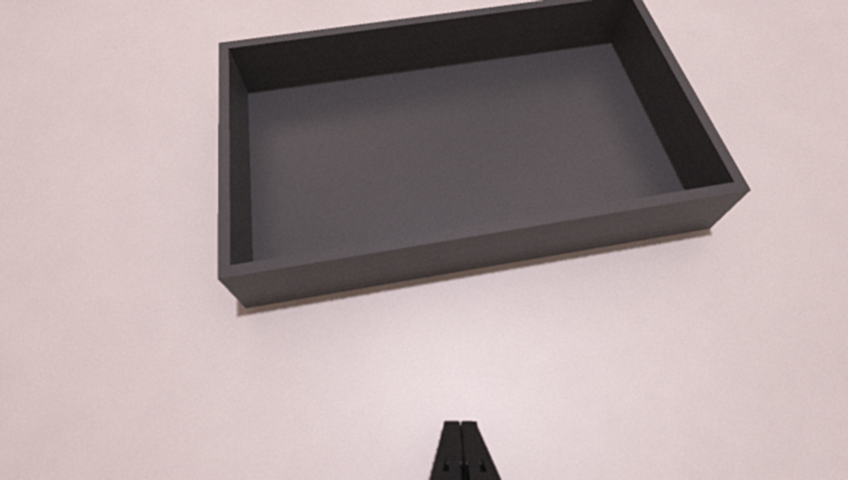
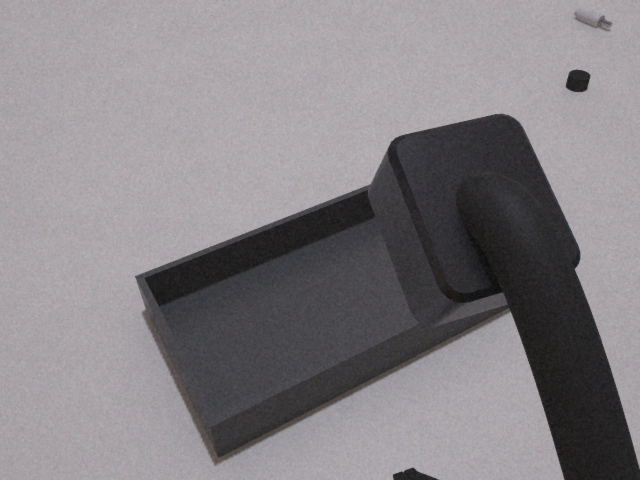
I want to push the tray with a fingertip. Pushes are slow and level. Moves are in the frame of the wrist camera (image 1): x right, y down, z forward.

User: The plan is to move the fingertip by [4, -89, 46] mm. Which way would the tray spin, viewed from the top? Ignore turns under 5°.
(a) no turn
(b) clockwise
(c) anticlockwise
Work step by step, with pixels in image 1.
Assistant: The push goes from [459, 434] to [461, 168].
In image 1, it goes mostly up.
The center of mass is at [458, 142].
The push's line passes through the center of mass.
Pushing up, through the center of mass, slides it with almost no turn.
Answer: a

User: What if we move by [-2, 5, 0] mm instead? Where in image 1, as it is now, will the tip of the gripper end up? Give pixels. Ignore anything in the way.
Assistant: [452, 449]

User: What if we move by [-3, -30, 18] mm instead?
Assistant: [446, 329]
